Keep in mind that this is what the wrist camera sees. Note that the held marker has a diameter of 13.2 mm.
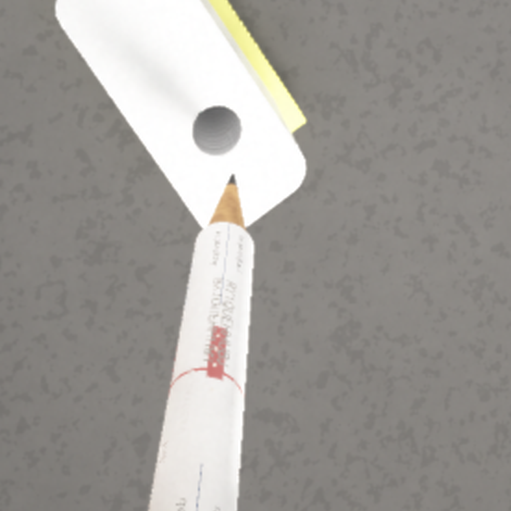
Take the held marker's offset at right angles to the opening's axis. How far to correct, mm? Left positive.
1.4 mm
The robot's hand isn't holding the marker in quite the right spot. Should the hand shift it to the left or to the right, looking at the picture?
It should shift it to the left.
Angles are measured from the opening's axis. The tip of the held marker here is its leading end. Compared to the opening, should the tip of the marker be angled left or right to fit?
Left.
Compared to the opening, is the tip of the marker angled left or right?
Right.
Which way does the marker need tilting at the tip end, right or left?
Left
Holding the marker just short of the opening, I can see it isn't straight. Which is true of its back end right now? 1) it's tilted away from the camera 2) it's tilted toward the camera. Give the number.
1
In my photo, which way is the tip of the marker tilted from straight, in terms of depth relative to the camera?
Toward the camera
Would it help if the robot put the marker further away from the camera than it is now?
No
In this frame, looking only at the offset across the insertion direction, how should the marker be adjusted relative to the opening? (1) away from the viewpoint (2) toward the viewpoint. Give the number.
2
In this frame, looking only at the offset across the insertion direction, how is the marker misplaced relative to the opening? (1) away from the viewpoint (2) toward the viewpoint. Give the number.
1
